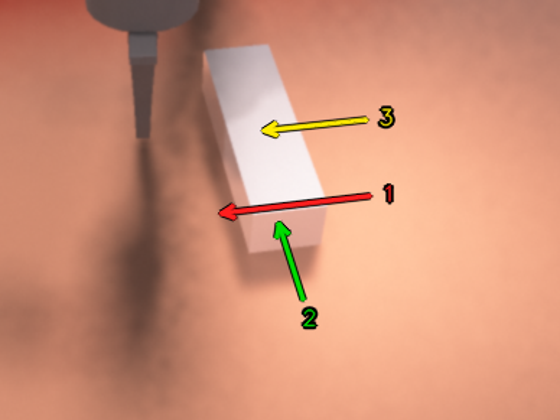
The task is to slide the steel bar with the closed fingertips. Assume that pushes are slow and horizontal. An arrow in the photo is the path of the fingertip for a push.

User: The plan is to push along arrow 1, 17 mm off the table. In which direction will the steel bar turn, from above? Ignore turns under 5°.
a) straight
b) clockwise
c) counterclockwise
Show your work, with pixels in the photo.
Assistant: The push goes from [369, 196] to [222, 213].
In the photo, it goes mostly left.
The center of mass is at [259, 142].
The push's line passes below the center of mass.
Pushing left, below the center of mass, turns it clockwise.
Answer: b
